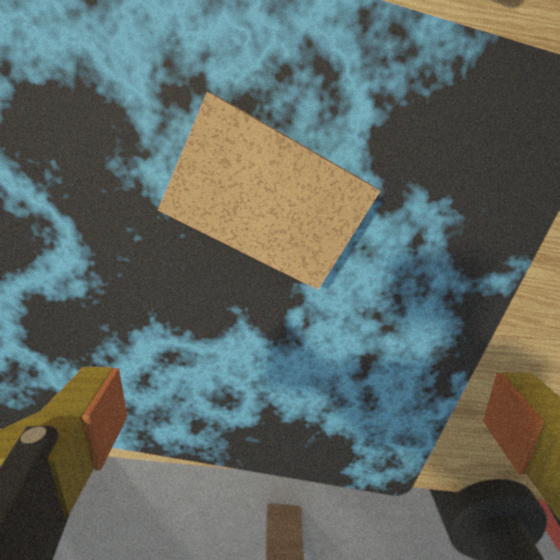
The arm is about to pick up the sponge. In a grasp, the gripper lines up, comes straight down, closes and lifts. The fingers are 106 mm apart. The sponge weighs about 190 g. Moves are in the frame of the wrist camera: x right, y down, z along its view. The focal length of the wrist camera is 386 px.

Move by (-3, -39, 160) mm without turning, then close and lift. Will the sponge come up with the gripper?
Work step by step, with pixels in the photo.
Open fingertips: (212, 270) and (362, 273)
Their height above the table: 4 mm
Way in: clear.
The fingers overlap it by 27 mm from their tips.
They meet a corner or a slope.
That's too steep for friction to hold.
Answer: No.

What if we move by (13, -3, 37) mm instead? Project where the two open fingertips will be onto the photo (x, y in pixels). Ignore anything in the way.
(198, 357) and (470, 361)

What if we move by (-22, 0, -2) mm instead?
(45, 394) and (417, 399)

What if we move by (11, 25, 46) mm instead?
(196, 421) and (454, 424)
